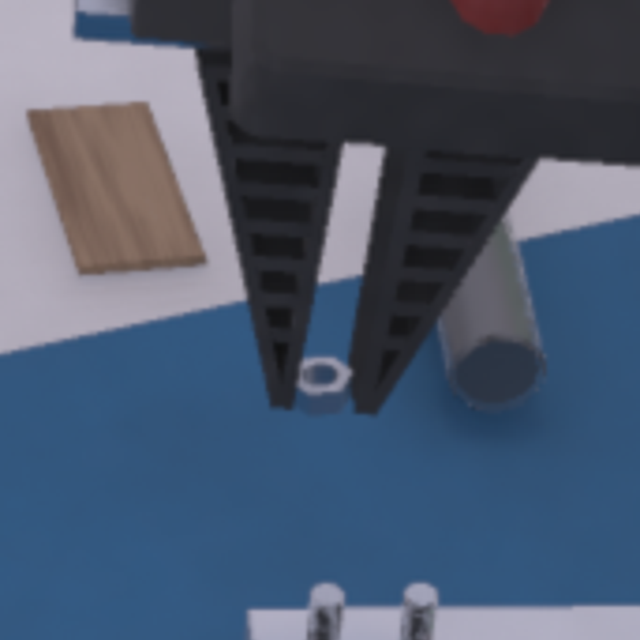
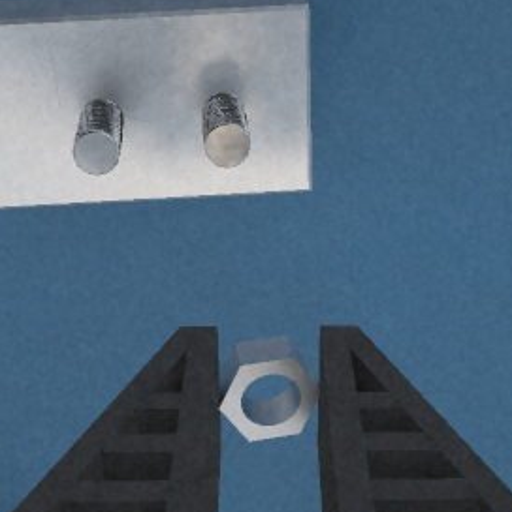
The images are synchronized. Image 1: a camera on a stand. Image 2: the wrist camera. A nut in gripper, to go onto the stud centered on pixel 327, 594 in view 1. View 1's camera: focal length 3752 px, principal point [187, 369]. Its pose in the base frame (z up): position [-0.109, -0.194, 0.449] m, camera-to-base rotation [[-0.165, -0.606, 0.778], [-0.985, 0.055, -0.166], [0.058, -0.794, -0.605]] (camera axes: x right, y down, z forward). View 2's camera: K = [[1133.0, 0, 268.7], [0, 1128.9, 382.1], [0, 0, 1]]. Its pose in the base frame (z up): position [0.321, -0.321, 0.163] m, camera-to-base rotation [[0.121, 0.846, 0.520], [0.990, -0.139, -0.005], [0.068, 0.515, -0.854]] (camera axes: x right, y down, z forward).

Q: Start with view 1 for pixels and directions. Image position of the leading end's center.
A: [320, 398]
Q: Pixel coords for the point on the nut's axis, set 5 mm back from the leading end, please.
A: [320, 375]
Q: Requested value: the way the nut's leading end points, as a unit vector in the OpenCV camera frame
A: [0.04, 0.80, 0.61]
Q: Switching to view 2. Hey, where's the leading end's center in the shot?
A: [263, 375]
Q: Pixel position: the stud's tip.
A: [227, 146]
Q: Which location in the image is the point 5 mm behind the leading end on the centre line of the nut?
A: [270, 399]
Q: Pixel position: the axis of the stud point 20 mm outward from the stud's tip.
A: [233, 207]
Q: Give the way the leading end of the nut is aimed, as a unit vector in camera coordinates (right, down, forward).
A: [-0.16, -0.51, 0.84]
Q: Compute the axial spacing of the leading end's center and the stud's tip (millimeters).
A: 30.4
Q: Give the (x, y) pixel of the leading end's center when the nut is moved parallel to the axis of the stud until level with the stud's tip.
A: [248, 259]
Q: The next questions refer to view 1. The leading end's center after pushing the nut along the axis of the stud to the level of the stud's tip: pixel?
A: [307, 535]
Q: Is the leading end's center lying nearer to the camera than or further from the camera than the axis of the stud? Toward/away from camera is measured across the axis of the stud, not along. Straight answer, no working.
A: further
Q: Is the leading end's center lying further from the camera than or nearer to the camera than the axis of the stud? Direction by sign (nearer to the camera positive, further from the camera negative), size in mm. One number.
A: -15.1
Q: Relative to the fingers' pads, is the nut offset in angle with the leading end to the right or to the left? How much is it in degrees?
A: Can't tell exactly from this view: somewhere between 9° left and 21° right. I'd look again from closer, or from another side.
